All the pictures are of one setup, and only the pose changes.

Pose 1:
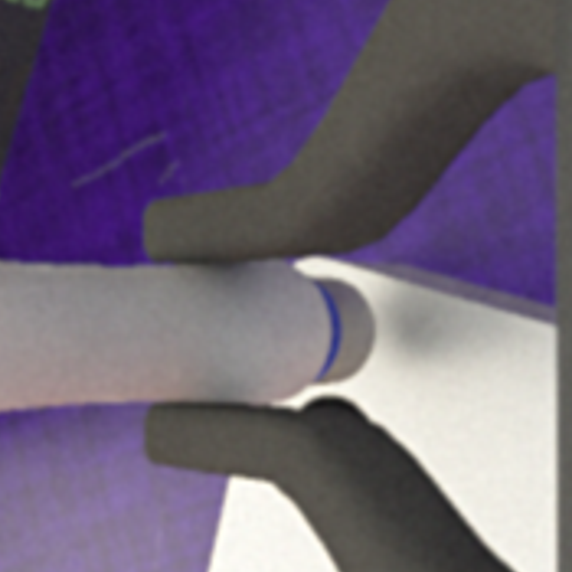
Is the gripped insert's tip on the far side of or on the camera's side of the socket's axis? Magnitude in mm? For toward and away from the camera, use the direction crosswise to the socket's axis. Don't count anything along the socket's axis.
Camera's side, 5 mm
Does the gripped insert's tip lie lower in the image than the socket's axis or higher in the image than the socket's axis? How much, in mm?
Higher, 11 mm
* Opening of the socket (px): (330, 451)
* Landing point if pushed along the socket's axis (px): (365, 330)

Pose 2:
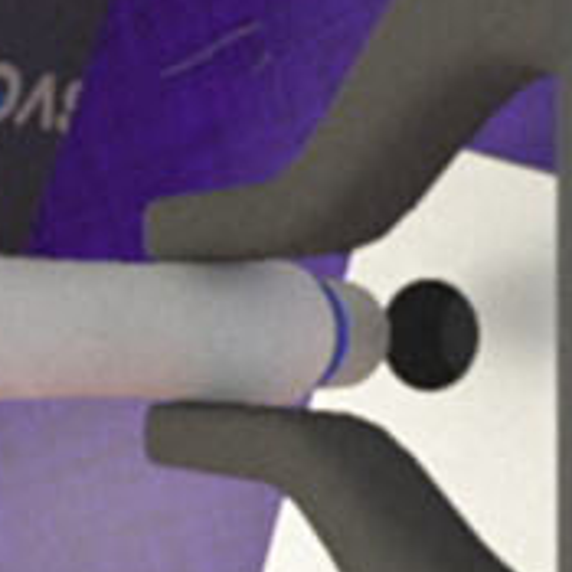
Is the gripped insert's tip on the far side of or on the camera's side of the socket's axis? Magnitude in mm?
Far side, 2 mm
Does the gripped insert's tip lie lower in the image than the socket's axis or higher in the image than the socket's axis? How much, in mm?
0 mm
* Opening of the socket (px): (428, 335)
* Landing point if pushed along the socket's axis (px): (411, 334)

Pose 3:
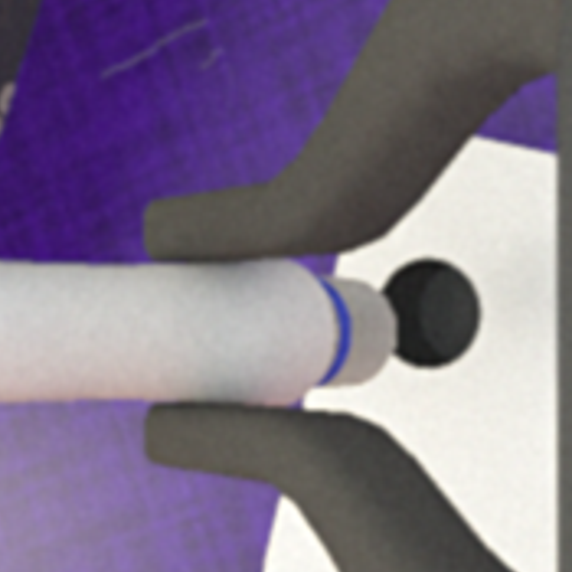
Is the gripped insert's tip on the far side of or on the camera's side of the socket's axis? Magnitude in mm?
Far side, 1 mm
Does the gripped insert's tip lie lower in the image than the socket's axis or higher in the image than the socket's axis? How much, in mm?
Lower, 2 mm
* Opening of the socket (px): (427, 313)
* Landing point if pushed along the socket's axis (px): (414, 329)

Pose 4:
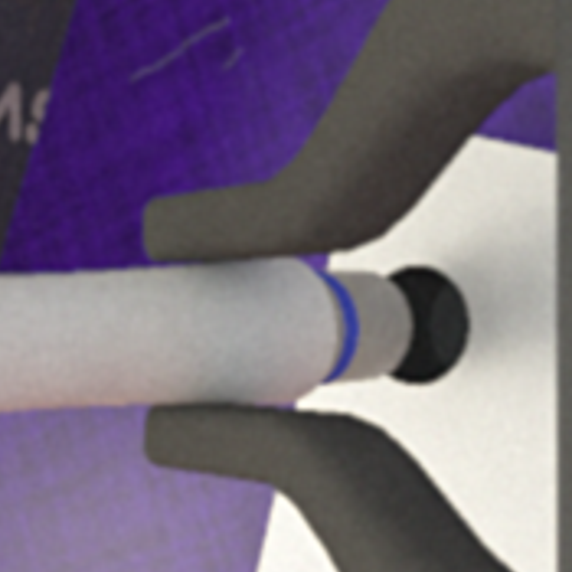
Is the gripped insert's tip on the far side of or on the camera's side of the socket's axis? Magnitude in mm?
Far side, 1 mm
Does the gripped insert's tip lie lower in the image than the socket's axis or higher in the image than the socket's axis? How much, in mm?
0 mm
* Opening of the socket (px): (415, 325)
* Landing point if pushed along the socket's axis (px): (401, 325)

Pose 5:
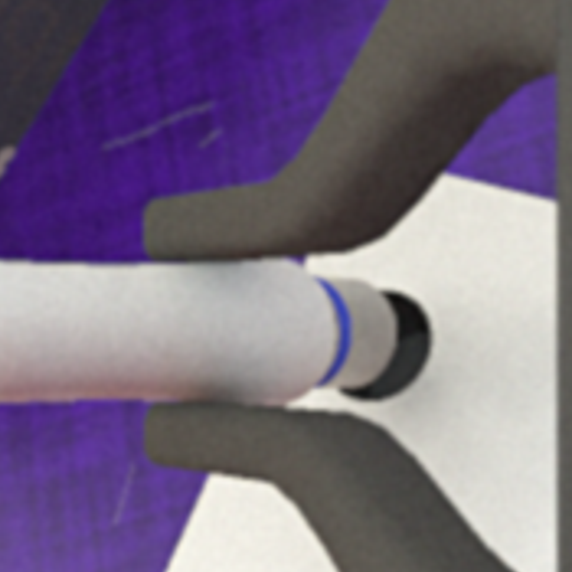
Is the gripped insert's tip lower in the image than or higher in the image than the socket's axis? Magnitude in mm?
0 mm
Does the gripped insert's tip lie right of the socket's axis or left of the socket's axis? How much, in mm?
0 mm
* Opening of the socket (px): (375, 344)
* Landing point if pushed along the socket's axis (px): (374, 349)

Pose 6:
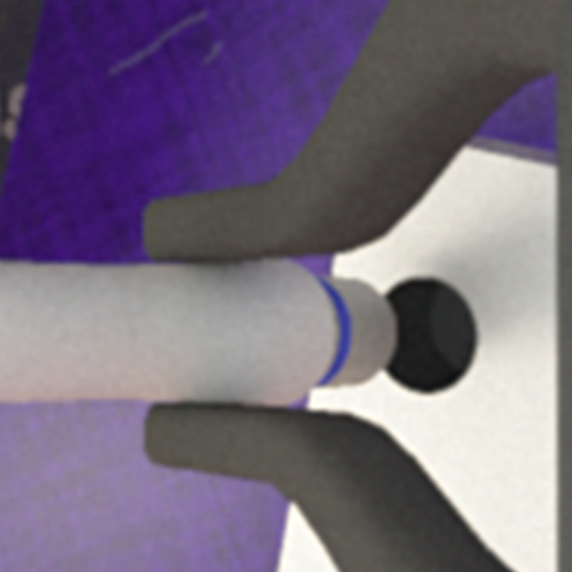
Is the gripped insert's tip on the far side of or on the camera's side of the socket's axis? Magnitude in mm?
Far side, 3 mm
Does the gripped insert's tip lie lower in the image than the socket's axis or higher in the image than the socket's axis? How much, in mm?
Higher, 2 mm
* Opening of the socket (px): (423, 335)
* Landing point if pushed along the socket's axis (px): (392, 324)

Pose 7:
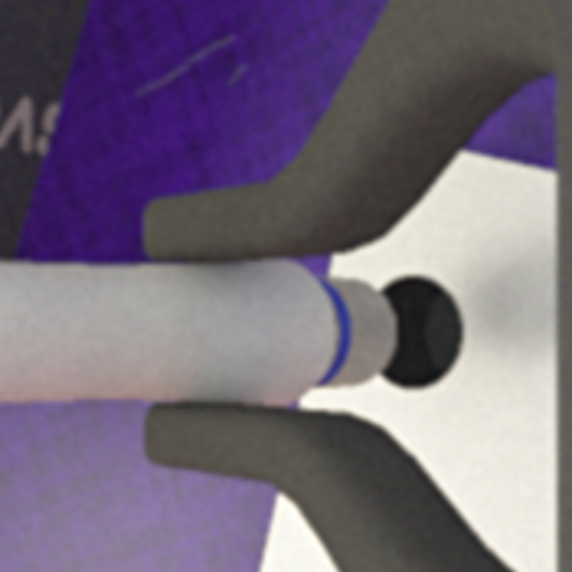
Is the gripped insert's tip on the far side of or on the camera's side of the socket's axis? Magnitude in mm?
0 mm
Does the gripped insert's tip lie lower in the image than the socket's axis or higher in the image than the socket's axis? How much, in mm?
0 mm
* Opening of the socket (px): (412, 332)
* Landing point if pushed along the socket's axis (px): (412, 332)

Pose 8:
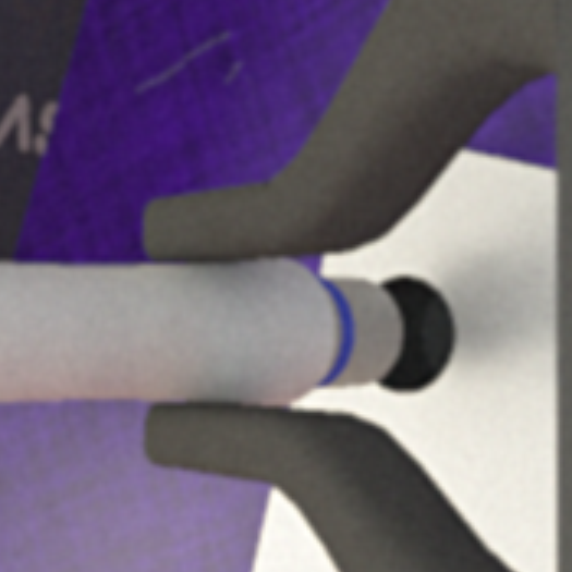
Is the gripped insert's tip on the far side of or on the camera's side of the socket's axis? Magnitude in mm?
0 mm
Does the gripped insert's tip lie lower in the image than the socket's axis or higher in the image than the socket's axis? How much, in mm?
0 mm
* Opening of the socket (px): (403, 334)
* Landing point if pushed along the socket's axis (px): (401, 332)
